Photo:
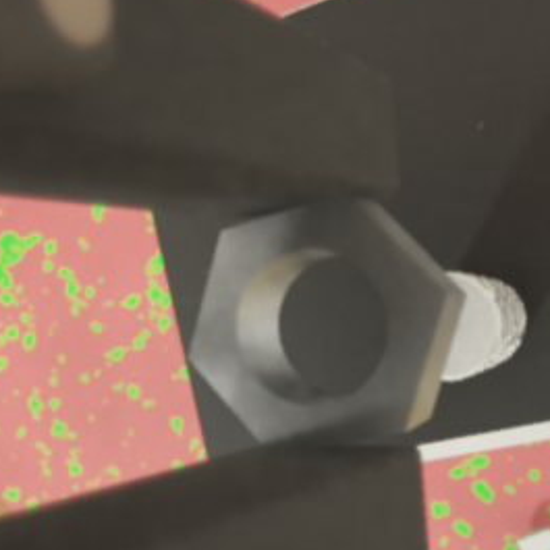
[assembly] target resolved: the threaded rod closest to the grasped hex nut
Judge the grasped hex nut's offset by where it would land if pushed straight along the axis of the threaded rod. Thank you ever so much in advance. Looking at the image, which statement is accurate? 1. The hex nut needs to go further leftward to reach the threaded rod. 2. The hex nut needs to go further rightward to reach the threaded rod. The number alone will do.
2

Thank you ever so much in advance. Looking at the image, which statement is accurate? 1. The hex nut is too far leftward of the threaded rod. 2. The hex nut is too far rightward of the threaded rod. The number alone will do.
1
